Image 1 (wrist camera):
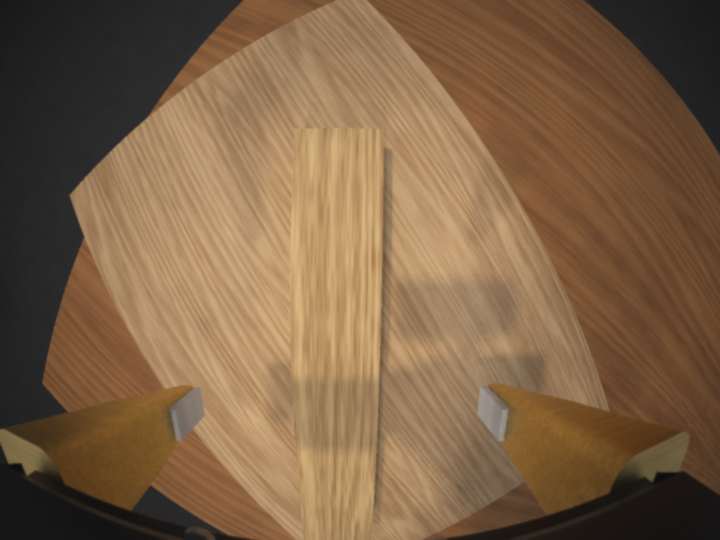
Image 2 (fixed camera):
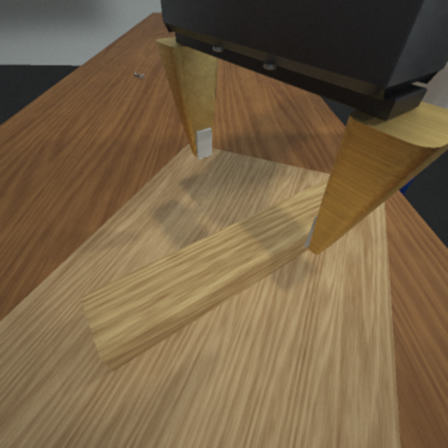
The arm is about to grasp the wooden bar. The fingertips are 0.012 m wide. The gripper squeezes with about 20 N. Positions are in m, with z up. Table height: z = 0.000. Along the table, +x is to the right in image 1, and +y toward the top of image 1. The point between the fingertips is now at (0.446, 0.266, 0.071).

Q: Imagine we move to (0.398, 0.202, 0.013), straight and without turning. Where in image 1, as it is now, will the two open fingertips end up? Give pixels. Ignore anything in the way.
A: (186, 447) and (350, 460)

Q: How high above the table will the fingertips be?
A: 0.013 m

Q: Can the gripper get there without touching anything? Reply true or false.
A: false
